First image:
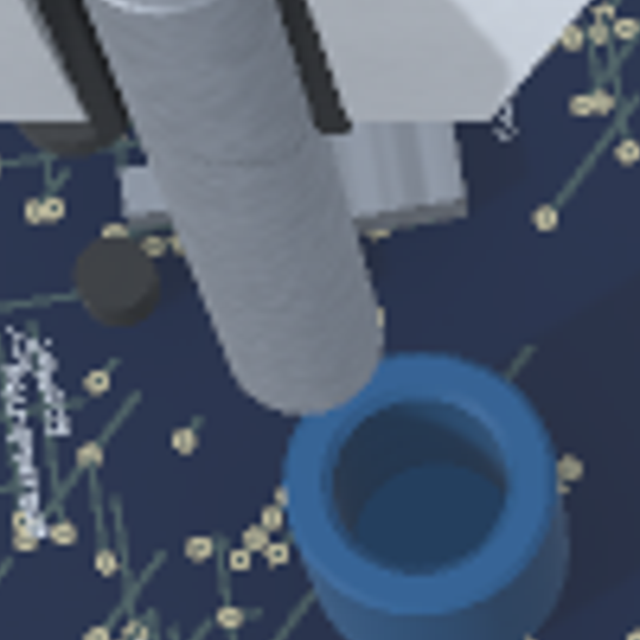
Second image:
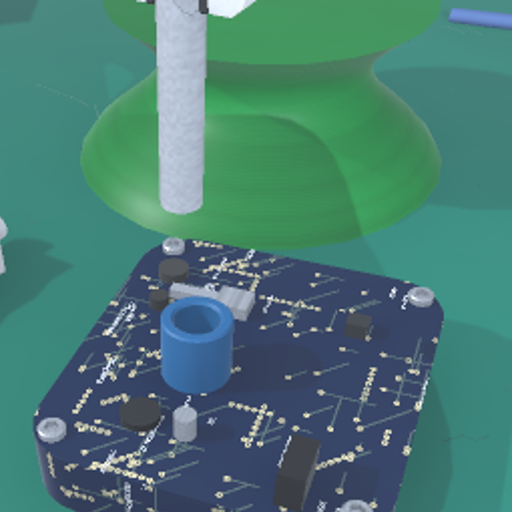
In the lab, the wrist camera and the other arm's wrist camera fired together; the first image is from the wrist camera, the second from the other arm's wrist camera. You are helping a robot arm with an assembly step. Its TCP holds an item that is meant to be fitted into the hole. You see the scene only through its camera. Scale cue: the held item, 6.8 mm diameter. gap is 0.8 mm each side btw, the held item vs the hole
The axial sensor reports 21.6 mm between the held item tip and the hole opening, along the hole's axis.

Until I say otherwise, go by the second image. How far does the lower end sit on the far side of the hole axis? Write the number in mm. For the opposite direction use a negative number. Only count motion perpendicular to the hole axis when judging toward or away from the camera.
2
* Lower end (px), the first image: (304, 338)
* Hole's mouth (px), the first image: (419, 480)
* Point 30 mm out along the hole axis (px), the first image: (362, 275)
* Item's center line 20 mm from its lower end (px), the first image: (249, 178)
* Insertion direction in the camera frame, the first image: [-0.01, 0.20, 0.98]
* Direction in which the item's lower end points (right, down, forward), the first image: [-0.01, 0.20, 0.98]
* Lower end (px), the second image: (181, 202)
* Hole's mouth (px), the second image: (197, 317)
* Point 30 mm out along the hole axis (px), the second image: (200, 157)
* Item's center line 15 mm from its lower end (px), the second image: (181, 108)
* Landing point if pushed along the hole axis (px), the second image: (181, 311)
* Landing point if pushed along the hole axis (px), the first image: (351, 480)
